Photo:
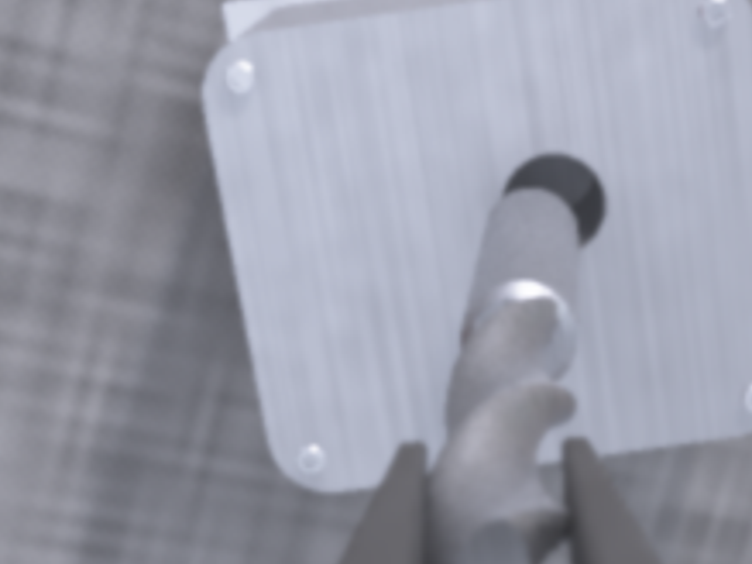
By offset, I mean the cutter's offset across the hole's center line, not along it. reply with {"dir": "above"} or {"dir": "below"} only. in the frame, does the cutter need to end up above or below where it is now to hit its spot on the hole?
{"dir": "above"}

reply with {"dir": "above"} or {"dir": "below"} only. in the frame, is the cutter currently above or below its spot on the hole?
{"dir": "below"}

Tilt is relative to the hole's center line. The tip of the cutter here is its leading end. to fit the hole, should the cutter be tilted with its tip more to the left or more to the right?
left

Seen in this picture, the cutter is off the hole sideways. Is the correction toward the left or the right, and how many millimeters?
Toward the right, 3.2 mm

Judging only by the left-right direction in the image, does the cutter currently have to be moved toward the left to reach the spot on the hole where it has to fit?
No

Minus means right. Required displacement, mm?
-3.2 mm
